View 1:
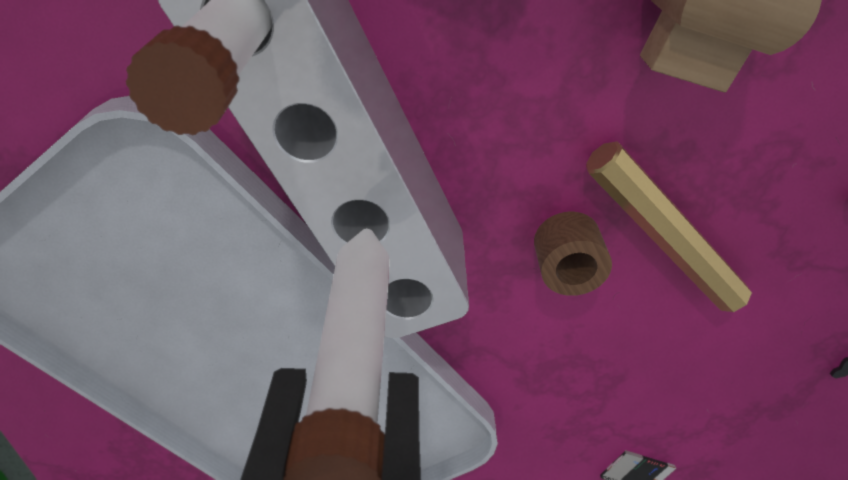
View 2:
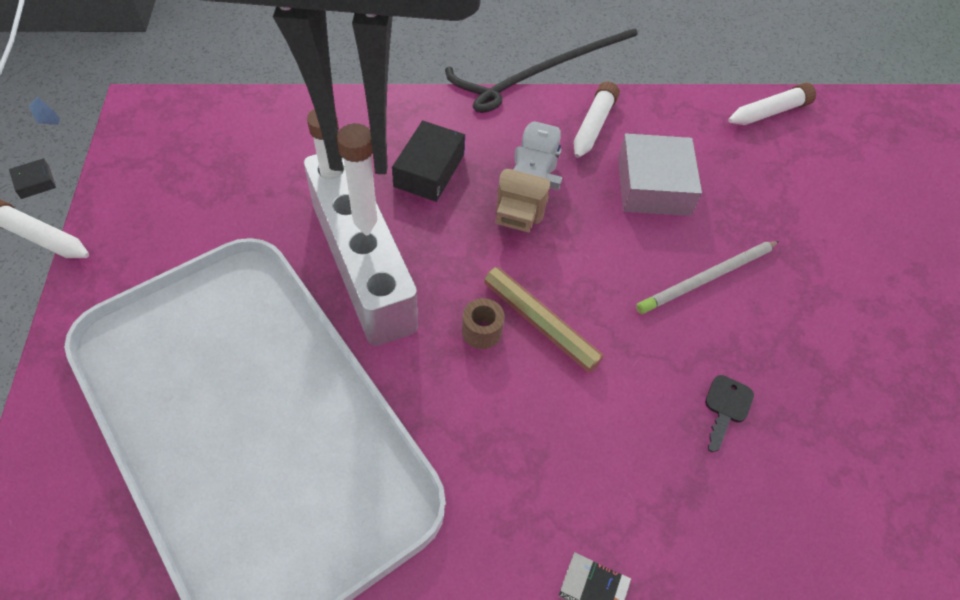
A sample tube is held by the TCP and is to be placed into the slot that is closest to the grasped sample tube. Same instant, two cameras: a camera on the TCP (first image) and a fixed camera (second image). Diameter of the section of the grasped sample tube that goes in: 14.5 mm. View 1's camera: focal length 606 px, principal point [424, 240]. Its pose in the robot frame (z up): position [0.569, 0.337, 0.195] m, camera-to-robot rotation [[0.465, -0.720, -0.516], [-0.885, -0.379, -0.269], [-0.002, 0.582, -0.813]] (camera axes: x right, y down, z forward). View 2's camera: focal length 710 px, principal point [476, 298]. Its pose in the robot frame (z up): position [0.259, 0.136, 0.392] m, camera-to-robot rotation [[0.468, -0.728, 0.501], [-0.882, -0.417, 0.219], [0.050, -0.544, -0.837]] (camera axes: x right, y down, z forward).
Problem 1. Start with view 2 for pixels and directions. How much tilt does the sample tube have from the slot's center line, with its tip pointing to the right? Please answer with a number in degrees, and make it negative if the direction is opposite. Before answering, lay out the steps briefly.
Tip at [366, 232]
50 mm back along its center line: [359, 176]
If it were straight, that would be at [359, 176]
The difference has a component of 0.0 px to the right
At about 1.85 px/mm, that's 0.0 / 1.85 = 0.0 mm
Its rear end leans asin(0.0 / 50) = 0° that way
=> 0
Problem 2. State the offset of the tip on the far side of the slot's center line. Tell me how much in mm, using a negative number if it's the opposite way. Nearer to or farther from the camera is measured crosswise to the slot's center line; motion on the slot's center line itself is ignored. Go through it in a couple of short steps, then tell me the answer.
View 2: tip at [366, 232], slot at [363, 242]
View 1: tip at [367, 233], slot at [360, 224]
Let g be the gap along the axis, d the offset away from view 2's camera, and s the offset to the right in view 2
s ≈ 3.0 mm
In view 2 it looks 5.6 mm out along the axis: 0.61 g + 0.79 d = 5.6
In view 1 it looks 2.4 mm out along the axis: 0.57 g - 0.77 d - 0.3 s = 2.4
Solving: g = 7.5 mm, d = 1.3 mm
=> 1.3
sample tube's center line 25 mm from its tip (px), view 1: [359, 289]
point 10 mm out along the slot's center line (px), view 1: [357, 243]
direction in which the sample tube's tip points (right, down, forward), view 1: [0.00, -0.58, 0.81]
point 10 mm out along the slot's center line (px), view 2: [361, 232]
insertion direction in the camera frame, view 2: [-0.05, 0.54, 0.84]
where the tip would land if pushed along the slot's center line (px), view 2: [367, 240]
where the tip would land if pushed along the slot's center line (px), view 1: [369, 219]
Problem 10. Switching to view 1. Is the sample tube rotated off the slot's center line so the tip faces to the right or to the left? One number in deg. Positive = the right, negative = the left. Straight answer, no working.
0
